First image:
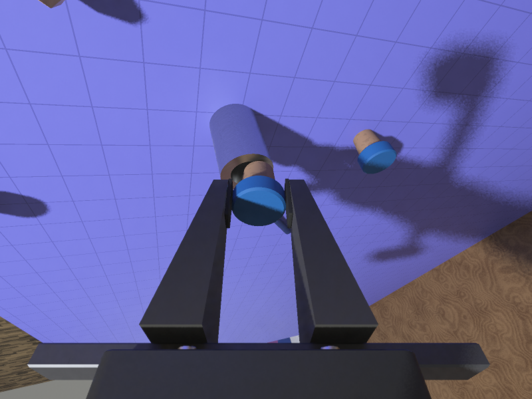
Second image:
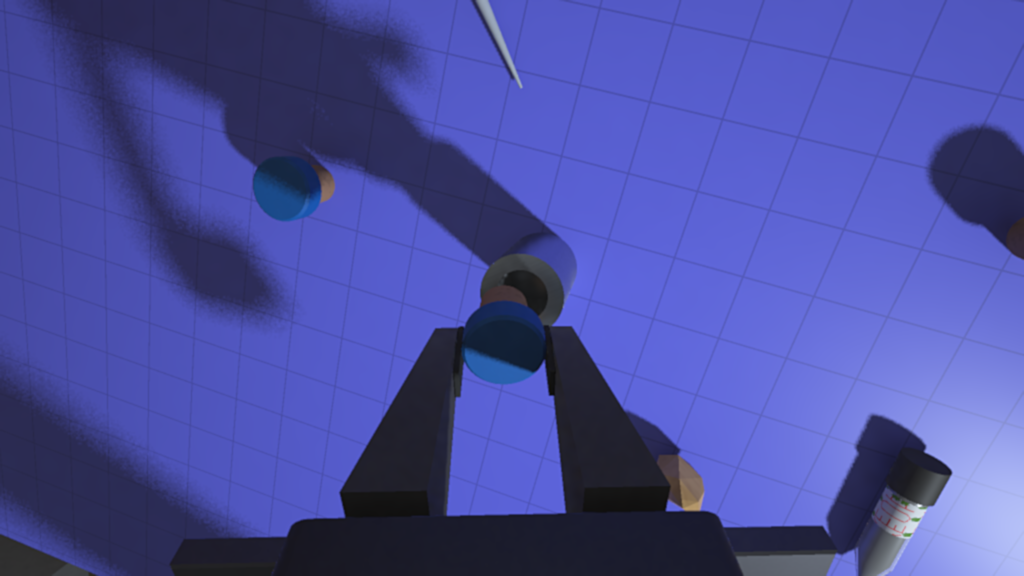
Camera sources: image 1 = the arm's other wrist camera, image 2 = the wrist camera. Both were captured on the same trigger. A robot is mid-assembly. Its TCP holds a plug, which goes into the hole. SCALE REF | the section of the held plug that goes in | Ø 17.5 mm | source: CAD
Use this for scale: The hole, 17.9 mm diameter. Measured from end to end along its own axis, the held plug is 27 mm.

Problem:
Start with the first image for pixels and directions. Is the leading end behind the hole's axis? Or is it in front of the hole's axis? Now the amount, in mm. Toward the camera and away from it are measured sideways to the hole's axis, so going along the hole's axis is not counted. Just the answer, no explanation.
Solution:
1.8 mm in front

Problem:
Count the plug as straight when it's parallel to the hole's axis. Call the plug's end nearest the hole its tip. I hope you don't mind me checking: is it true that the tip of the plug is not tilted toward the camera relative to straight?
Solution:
Yes

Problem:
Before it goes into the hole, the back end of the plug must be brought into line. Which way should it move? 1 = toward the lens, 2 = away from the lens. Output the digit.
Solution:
2

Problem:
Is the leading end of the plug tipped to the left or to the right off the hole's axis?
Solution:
right
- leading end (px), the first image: (258, 173)
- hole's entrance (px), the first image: (247, 173)
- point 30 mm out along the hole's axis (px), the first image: (261, 220)
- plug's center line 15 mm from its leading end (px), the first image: (258, 192)
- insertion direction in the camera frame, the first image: [-0.24, -0.80, 0.56]
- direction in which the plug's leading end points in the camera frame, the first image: [0.00, -0.68, 0.74]
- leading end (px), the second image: (503, 306)
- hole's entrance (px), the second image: (521, 295)
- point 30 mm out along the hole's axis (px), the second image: (499, 326)
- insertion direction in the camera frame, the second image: [0.22, -0.27, 0.94]
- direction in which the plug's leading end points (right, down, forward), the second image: [-0.02, -0.48, 0.88]
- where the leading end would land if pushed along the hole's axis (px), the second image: (506, 302)
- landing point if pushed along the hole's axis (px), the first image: (257, 168)

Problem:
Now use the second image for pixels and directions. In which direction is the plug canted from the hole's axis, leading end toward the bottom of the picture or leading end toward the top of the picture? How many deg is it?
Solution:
13° up
